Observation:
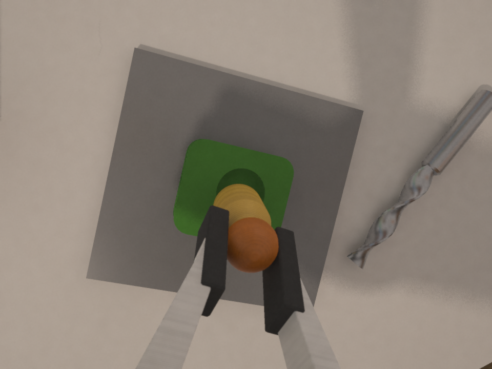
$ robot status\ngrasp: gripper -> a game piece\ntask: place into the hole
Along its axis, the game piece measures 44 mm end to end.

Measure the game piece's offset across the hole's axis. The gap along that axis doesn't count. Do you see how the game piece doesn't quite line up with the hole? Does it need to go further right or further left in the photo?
It needs to go further right.
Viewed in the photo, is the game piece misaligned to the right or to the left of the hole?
Left
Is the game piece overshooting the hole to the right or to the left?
left
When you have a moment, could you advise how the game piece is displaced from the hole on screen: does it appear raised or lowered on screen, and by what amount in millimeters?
Lowered, 4.2 mm
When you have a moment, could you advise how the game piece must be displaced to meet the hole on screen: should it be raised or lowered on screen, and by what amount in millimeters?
Raised, 4.2 mm
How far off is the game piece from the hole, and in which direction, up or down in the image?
4.2 mm down
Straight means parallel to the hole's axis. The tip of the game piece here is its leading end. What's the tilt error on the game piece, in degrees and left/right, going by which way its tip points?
3° right
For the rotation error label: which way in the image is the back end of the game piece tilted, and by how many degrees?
Left, 3°
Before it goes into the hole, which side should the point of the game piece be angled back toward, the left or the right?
It should be angled back toward the left.
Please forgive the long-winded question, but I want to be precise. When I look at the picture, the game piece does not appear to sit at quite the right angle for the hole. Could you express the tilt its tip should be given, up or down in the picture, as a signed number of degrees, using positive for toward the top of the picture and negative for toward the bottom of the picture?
-9°
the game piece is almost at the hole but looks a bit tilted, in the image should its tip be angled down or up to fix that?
its tip should be angled down.
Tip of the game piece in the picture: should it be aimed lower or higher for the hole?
lower
